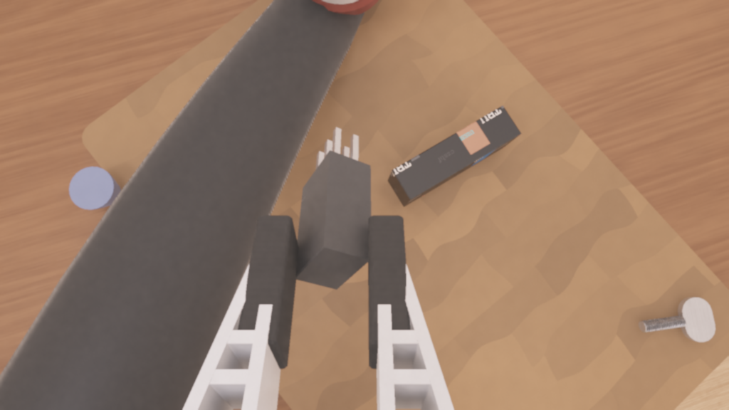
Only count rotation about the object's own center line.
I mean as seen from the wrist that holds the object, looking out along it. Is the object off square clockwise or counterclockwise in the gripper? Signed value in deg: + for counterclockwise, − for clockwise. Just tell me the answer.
-29

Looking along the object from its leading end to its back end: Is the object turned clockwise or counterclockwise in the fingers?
Counterclockwise

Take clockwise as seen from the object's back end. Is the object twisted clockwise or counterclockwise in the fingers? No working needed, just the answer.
Clockwise
